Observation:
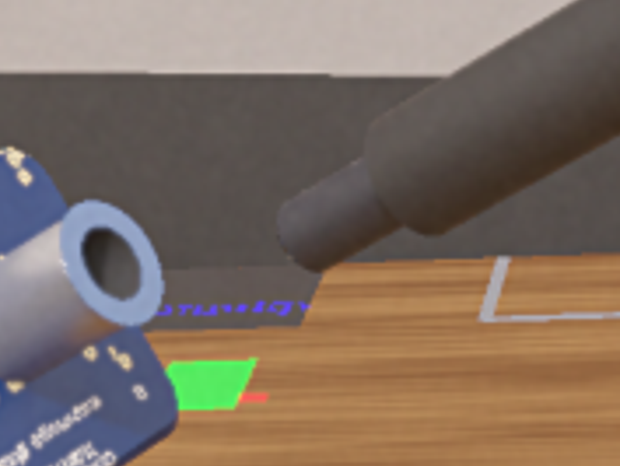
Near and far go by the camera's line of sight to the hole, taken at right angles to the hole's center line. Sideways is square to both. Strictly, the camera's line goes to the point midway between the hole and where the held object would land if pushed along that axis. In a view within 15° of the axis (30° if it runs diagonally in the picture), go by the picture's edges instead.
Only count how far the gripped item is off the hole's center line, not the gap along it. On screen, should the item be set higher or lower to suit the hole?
higher
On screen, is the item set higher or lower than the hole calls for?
lower
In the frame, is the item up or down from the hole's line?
It's down from the line in the frame.
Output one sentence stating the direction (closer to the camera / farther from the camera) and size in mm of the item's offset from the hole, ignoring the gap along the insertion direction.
The item is 2 mm farther from the camera.
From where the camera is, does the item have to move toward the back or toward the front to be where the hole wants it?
front
